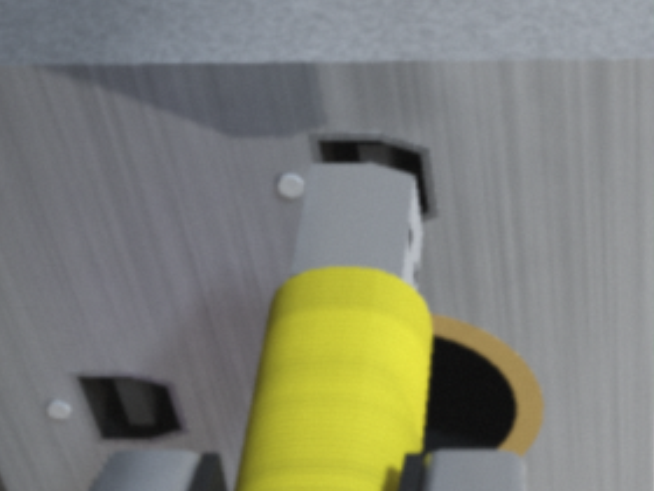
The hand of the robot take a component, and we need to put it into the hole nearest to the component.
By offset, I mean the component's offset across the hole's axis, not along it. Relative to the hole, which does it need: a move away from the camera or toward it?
away
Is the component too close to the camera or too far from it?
Too close
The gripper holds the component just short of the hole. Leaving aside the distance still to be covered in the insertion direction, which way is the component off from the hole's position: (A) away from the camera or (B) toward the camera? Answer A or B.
B
